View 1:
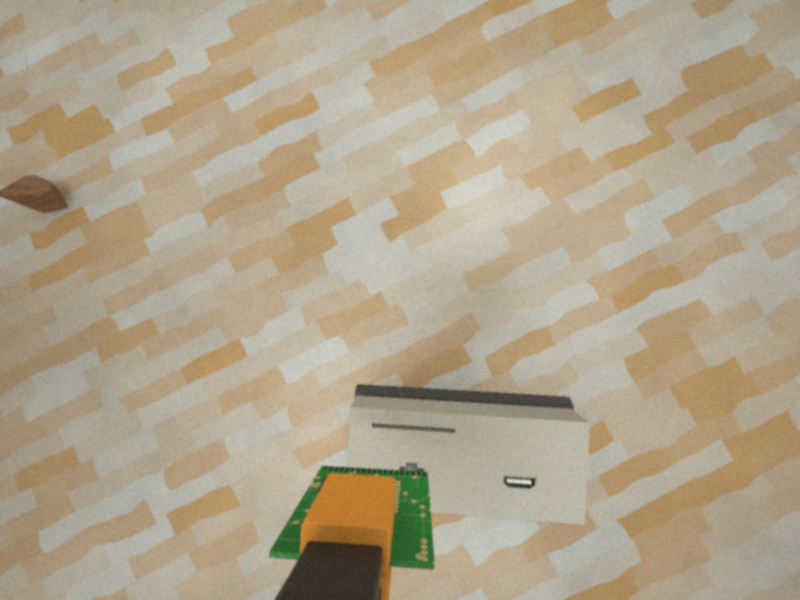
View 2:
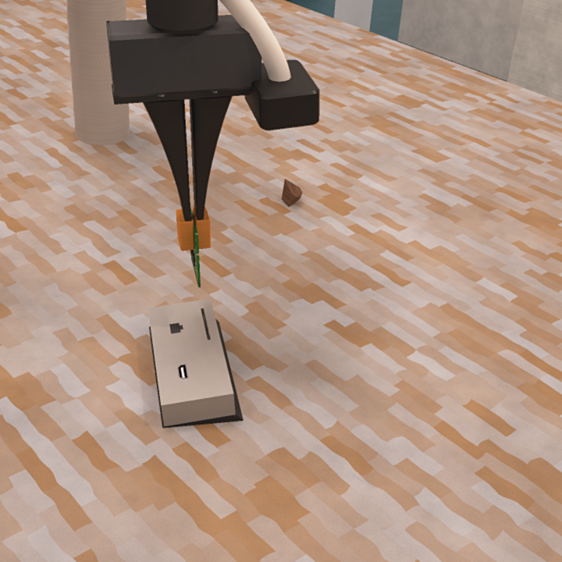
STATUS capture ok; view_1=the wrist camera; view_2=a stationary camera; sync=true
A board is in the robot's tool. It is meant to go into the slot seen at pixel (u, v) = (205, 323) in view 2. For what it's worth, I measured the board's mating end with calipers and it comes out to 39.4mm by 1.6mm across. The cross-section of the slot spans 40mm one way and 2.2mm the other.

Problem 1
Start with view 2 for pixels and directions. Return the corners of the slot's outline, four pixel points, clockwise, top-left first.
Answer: (200, 308), (203, 308), (210, 339), (207, 340)
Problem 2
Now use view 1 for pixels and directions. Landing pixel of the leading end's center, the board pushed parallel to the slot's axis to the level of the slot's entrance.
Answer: (384, 430)
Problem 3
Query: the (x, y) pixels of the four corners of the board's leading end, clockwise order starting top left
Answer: (322, 465), (427, 471), (427, 475), (322, 469)
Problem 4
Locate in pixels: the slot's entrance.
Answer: (413, 428)
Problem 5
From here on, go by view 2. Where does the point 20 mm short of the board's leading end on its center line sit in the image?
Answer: (194, 249)
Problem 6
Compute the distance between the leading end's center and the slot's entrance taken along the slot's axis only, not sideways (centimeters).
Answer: 3.6
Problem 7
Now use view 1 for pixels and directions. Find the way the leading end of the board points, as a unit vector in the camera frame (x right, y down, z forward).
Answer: [0.05, 0.04, 1.00]
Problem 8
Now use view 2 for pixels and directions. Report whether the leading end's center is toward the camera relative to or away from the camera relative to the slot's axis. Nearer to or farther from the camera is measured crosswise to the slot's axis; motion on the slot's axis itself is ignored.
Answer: Away
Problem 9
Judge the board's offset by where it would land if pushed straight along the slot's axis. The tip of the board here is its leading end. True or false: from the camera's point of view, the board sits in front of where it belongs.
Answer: False
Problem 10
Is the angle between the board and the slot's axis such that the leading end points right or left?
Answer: Left
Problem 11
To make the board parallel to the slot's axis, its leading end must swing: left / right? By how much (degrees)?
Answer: 2.8 degrees right
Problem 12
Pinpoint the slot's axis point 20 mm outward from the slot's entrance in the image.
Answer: (203, 301)
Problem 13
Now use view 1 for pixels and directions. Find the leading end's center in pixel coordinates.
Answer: (374, 470)
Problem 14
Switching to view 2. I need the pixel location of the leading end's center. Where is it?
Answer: (195, 273)
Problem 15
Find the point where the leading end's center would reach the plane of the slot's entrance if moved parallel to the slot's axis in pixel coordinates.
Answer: (200, 313)
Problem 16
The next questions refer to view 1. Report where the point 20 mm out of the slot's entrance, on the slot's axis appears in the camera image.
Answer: (413, 447)
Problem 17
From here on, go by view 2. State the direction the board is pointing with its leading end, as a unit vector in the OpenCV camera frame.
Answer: [-0.01, 0.84, 0.55]
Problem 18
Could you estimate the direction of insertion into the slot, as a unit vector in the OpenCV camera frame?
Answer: [0.04, 0.83, 0.55]
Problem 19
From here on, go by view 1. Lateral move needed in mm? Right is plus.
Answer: 14 mm
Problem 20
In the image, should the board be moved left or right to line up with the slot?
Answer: Right
